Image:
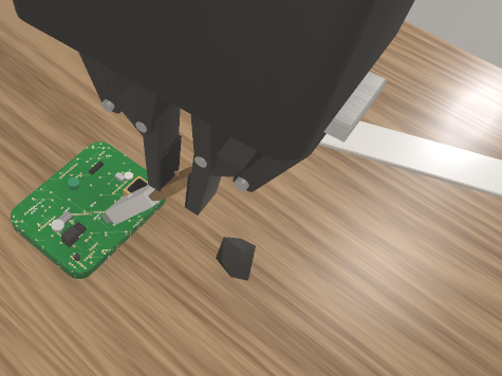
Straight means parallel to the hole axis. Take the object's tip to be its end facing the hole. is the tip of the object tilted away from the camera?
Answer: yes
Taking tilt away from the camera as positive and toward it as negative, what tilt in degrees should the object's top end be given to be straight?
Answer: +19.7°
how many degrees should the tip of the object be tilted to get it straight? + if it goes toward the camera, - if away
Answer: +19.7°
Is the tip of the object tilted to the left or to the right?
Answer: The tip is tilted to the left.
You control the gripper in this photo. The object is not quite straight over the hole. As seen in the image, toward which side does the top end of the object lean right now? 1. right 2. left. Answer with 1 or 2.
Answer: 1
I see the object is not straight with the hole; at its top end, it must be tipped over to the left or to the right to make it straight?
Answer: It must be tipped to the left.
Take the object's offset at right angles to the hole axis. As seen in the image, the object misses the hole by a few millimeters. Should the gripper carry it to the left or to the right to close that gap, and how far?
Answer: To the right, 13 mm
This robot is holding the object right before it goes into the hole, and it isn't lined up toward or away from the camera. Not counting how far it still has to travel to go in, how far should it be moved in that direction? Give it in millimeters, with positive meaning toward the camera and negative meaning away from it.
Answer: -21 mm
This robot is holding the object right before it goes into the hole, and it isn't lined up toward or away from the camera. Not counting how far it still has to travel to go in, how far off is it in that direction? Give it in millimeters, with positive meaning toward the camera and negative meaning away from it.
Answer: +21 mm
